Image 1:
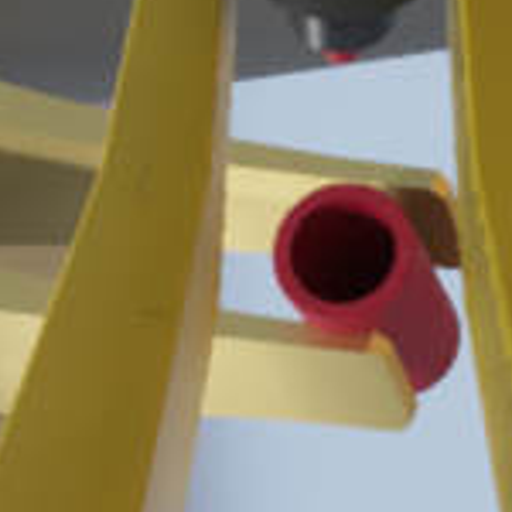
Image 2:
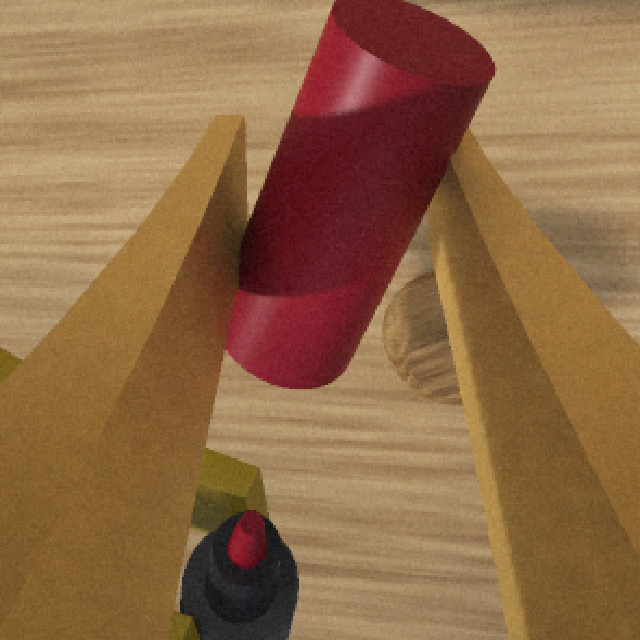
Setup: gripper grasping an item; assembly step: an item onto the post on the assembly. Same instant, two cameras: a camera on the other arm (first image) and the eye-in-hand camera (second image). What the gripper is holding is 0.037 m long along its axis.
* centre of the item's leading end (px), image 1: x=342, y=250
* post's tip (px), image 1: x=341, y=48
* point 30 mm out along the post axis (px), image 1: x=341, y=205
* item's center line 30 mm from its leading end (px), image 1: x=389, y=322
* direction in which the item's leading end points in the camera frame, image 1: [-0.19, -0.39, -0.90]
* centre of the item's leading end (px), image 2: x=284, y=329
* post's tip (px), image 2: x=251, y=522
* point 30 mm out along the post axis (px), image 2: x=273, y=389
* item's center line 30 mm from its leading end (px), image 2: x=387, y=97
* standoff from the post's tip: 40.7 mm
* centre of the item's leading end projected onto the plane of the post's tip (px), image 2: x=252, y=521
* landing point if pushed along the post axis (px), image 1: x=343, y=47

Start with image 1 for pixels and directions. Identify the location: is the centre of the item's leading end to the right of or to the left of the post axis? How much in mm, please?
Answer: right, 0.1 mm

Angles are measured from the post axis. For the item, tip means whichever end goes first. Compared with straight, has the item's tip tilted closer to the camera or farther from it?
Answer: Closer to the camera.

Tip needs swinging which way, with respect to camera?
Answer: Away from the camera.

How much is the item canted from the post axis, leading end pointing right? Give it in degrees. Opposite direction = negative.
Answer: -10.7

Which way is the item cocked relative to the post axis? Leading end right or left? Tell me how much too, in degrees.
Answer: left, 10.7 degrees
